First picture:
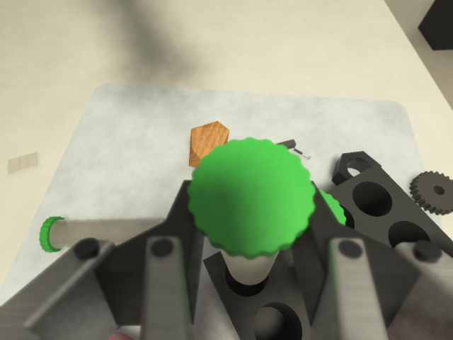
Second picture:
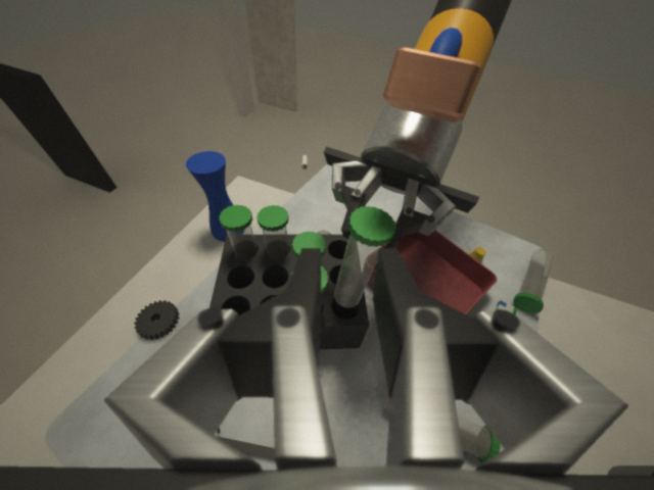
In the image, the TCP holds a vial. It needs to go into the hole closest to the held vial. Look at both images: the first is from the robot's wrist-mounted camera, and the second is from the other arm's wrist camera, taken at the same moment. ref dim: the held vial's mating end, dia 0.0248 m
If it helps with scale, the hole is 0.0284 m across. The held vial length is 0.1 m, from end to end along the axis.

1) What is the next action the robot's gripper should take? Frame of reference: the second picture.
Tilt the vial's back end 4° left, pivoting on its lower end. Move the vial 1.7 mm farther from the camera. Then slide it straight in.
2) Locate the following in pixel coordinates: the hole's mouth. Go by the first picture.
(246,272)
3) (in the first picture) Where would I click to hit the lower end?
(249,261)
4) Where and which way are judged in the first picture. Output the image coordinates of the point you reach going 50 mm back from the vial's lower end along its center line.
(249,239)
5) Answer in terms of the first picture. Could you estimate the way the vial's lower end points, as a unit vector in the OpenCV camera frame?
[0.06, 0.47, 0.88]
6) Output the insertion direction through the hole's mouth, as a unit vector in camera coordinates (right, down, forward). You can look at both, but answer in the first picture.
[0.01, 0.50, 0.87]
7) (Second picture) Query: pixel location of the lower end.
(347,295)
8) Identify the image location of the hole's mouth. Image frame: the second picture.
(345,306)
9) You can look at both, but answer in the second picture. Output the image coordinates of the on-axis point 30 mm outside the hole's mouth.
(348,291)
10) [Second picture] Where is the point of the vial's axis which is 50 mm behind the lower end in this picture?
(357,265)
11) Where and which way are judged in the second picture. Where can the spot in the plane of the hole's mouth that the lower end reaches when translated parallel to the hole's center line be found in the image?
(344,307)
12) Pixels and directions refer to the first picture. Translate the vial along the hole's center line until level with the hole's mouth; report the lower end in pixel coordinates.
(246,269)
